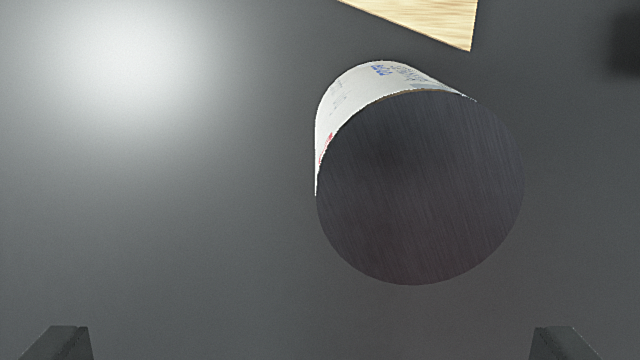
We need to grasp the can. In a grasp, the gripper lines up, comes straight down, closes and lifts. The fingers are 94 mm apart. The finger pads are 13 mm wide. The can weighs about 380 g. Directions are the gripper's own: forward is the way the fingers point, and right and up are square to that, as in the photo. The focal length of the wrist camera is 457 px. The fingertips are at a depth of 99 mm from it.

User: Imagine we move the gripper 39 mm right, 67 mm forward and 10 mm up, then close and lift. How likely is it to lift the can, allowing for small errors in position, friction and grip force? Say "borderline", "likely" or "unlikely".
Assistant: unlikely

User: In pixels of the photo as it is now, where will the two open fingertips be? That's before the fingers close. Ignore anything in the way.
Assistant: (289, 192) and (559, 193)

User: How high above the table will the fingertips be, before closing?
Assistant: 113 mm

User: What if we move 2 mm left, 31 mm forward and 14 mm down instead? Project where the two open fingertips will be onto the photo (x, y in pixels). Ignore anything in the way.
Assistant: (141, 316) and (466, 316)

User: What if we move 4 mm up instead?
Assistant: (90, 333) and (532, 333)

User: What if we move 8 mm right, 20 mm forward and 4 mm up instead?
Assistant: (159, 281) and (528, 282)

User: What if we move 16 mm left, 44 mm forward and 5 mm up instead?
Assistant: (104, 236) and (415, 238)
